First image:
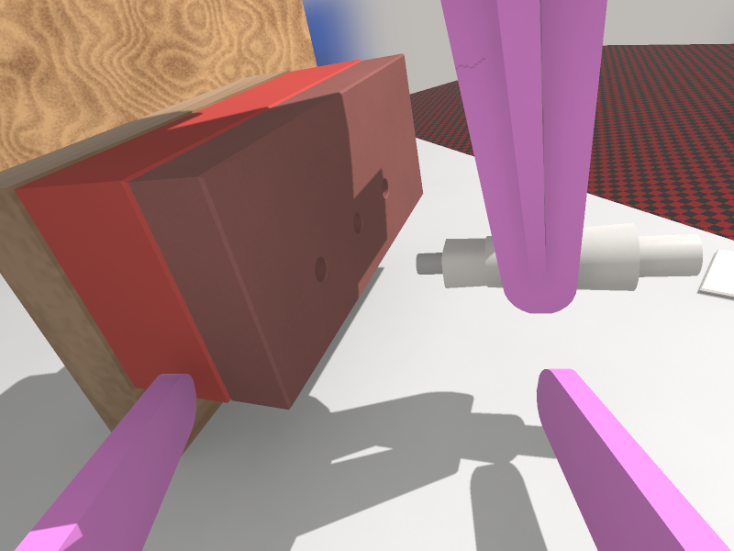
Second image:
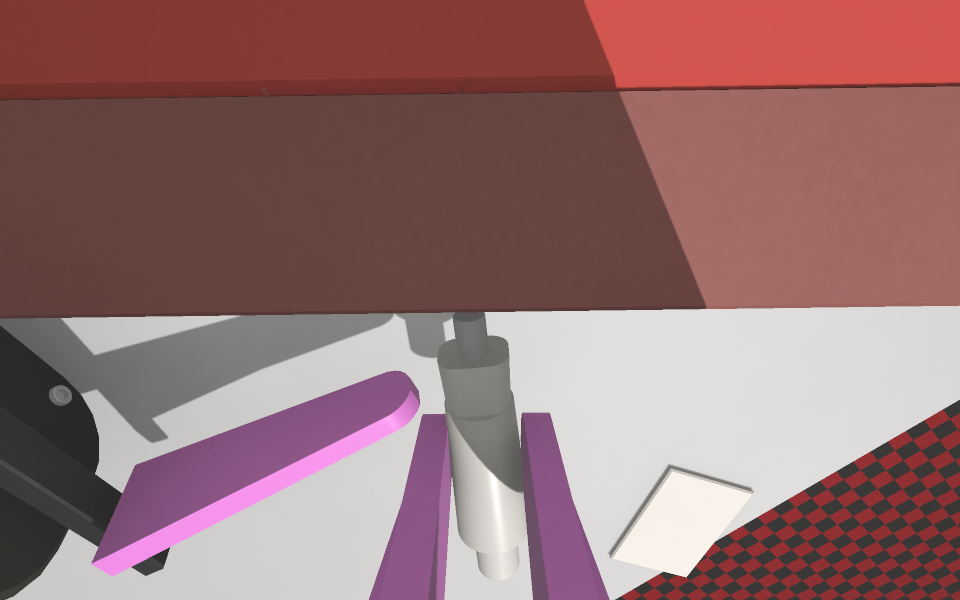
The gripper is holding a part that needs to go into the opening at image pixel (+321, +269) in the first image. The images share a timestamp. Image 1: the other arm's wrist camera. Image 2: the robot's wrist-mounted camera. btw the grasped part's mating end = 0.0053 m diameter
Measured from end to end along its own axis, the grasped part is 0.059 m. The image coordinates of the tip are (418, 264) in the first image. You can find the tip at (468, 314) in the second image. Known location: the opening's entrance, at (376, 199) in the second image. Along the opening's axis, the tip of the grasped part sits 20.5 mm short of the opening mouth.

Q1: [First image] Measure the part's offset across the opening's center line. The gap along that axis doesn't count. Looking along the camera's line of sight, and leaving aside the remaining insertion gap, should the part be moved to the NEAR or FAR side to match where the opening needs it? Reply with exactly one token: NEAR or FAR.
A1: NEAR

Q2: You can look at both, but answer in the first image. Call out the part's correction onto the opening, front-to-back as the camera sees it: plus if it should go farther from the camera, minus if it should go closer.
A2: -13 mm

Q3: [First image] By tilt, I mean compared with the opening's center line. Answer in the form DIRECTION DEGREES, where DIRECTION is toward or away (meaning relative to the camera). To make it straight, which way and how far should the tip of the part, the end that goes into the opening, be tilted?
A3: away 4

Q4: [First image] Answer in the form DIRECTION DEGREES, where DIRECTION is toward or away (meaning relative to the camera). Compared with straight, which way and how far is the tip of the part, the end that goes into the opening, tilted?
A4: toward 4

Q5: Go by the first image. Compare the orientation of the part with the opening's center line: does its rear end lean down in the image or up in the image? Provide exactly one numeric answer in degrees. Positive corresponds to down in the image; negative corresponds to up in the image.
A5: -3

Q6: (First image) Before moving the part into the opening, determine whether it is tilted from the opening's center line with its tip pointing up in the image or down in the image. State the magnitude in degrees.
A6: down, 3 deg

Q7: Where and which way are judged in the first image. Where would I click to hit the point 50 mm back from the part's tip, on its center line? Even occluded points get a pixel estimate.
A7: (645, 256)

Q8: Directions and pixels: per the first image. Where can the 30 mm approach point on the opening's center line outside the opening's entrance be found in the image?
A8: (442, 271)

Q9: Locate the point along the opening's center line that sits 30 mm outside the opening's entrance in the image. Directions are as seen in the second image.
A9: (395, 382)

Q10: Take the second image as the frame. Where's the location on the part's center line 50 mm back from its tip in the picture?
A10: (495, 531)

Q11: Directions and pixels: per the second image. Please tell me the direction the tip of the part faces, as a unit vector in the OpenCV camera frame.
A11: [-0.10, -0.89, -0.45]

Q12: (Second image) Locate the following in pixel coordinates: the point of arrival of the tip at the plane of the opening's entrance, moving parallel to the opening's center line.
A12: (465, 188)

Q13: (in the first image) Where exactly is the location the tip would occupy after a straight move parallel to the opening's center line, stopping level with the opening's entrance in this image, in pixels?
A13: (344, 263)
